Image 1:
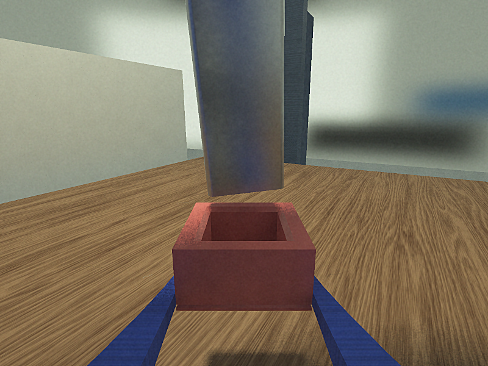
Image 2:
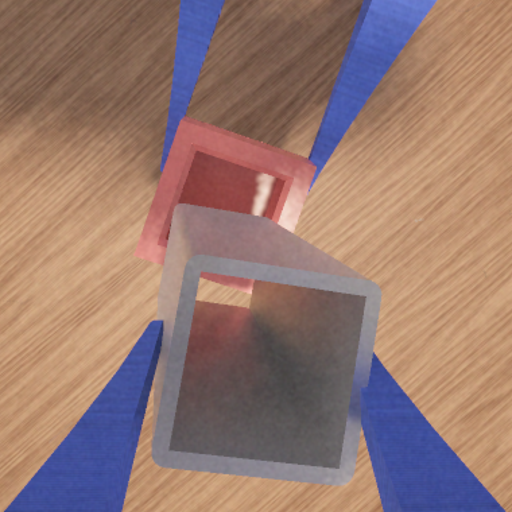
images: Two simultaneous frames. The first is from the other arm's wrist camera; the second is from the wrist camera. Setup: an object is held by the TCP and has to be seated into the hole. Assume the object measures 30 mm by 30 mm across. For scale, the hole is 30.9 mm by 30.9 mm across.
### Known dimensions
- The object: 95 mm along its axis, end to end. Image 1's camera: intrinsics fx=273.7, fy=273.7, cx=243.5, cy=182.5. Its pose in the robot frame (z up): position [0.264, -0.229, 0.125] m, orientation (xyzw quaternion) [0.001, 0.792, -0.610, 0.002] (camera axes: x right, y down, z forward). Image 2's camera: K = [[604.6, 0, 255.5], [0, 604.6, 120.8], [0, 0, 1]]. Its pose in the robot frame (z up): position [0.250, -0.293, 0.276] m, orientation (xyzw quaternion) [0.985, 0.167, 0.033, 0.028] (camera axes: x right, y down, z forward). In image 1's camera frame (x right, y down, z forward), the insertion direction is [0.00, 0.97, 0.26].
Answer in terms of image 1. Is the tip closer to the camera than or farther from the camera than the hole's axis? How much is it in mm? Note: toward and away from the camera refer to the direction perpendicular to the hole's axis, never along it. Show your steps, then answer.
Image 1: tip at (241, 178), hole at (244, 221)
Image 2: tip at (215, 259), hole at (225, 211)
Let g be the gap along the axis, d the offset away from image 1's camera, and s the offset to the right in image 1
s ≈ -0.9 mm
In image 1 it looks 18.3 mm out along the axis: 0.92 g + 0.39 d = 18.3
In image 2 it looks 14.4 mm out along the axis: 0.21 g + 0.92 d - 0.32 s = 14.4
Solving: g = 14.8 mm, d = 12.0 mm
Answer: 12.0 mm farther
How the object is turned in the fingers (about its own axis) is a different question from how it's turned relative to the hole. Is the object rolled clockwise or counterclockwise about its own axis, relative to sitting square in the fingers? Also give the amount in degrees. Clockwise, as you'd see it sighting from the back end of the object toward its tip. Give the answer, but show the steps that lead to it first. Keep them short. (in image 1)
Across its tip, its midline runs from (207, 182) to (275, 174)
Square in the fingers, that would run from (207, 184) to (273, 172)
So it's rolled about 11° clockwise
Answer: 11 degrees clockwise
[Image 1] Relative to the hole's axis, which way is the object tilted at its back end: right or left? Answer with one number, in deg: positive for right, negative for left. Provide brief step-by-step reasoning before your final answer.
Tip at (241, 178)
50 mm back along its center line: (233, 50)
If it were straight, that would be at (241, 53)
The difference has a component of 7.4 px left
At about 2.67 px/mm, that's 7.4 / 2.67 = 2.8 mm
Its back end leans asin(2.8 / 50) = 3° that way, so its tip points right
Answer: -3
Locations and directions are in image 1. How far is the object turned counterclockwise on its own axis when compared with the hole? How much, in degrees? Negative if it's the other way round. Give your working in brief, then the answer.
Across its tip, its midline runs from (207, 182) to (275, 174)
Matched to the hole, that would run from (207, 180) to (276, 176)
So it's rolled about 9° counterclockwise
Answer: 9
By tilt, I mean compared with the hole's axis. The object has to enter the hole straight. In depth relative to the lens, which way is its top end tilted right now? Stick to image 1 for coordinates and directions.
Toward the lens
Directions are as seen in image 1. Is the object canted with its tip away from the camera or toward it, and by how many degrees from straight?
Tip away from the camera, 8°
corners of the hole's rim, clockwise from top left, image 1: (210, 208), (277, 208), (287, 238), (200, 238)
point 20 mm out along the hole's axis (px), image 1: (244, 173)
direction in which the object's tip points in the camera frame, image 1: [0.05, 0.92, 0.39]
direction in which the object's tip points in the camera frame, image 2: [-0.15, 0.06, 0.99]
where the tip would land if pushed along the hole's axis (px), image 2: (216, 246)
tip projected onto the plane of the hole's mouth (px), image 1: (241, 210)
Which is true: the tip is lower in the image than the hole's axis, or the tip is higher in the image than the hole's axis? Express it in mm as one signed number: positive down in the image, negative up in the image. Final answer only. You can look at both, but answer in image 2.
11.6
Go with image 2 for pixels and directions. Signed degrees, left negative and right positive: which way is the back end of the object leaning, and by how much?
+6°
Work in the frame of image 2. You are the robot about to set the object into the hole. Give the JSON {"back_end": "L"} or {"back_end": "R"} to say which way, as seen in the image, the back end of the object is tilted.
{"back_end": "R"}
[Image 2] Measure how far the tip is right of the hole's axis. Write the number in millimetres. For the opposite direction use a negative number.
-3.1
